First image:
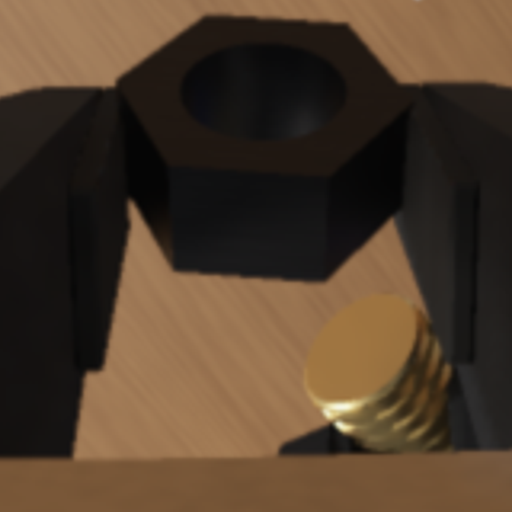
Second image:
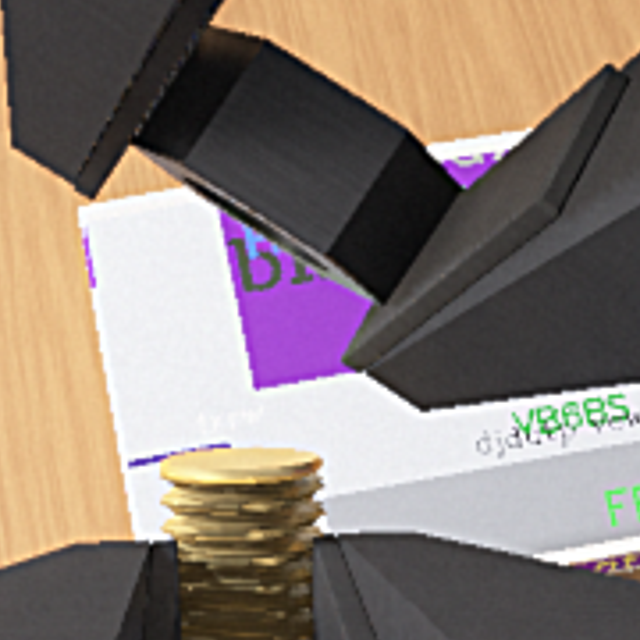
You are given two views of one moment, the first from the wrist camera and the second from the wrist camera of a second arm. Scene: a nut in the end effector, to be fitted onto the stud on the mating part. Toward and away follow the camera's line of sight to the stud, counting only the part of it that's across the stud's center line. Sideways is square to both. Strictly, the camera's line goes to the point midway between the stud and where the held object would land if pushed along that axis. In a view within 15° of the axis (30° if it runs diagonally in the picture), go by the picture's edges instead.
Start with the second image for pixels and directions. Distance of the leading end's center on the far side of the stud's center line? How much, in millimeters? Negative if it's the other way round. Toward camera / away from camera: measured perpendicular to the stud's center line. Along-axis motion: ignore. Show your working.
The second image: leading end at [255, 224], stud at [241, 457]
The first image: leading end at [262, 196], stud at [360, 348]
Let g be the gap along the axis, d the offset away from the second image's camera, and s the offset to the right in the second image
s ≈ 1.9 mm
In the second image it looks 22.1 mm out along the axis: 0.99 g + 0.14 d = 22.1
In the first image it looks 3.7 mm across the axis (right is positive): 0.52 d + 0.85 s = 3.7
Solving: g = 21.8 mm, d = 4.0 mm
=> 4.0
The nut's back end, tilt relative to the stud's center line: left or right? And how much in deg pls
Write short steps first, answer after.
Leading end at [255, 224]
10 mm back along its center line: [314, 136]
If it were straight, that would be at [253, 118]
The difference has a component of 60.5 px right
At about 10.67 px/mm, that's 60.5 / 10.67 = 5.7 mm
Its back end leans asin(5.7 / 10) = 35° that way, so its leading end points left
=> Right, 35°
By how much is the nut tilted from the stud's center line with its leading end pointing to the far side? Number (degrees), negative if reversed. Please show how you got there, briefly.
If it were straight, the nut would be seen about 89° from end-on
It's seen about 94° from end-on
Its back end leans 94 - 89 = 5° to the far side, so its leading end points to the near side
=> -5
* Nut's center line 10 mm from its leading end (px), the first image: [263, 119]
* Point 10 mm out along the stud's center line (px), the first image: [309, 296]
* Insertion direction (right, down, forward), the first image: [0.55, 0.59, 0.59]
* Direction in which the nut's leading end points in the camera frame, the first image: [-0.02, 0.75, 0.66]
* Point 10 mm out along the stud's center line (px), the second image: [238, 351]
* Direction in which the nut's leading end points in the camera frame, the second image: [-0.55, 0.83, 0.13]
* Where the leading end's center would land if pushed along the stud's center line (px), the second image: [261, 451]
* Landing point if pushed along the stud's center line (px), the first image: [374, 314]
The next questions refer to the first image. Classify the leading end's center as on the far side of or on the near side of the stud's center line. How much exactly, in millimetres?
Far side, 2.5 mm
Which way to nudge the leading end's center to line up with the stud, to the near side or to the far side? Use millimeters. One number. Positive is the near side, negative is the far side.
2.5
